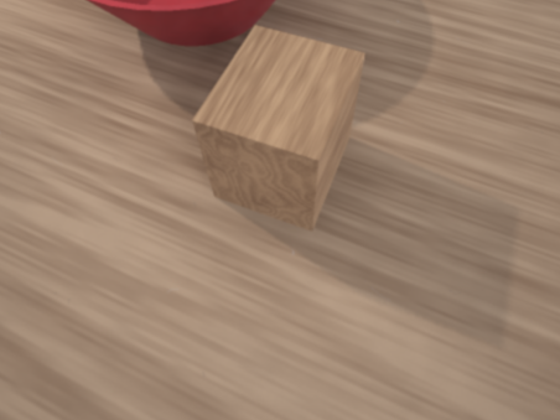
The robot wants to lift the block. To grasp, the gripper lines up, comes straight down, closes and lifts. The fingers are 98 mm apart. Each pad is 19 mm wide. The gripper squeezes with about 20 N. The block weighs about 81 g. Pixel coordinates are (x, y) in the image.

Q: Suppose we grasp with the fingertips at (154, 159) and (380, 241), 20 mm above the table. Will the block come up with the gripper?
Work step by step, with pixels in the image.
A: Way in: clear.
The fingers overlap it by 34 mm from their tips.
Width at the pads: 46 mm
Once gripped, the pads press on it head-on.
Weight: about 81 g
Center of mass: (284, 130), 26 mm horizontally from the middle of where it's gripped
The pads can hold that.
Answer: Yes.
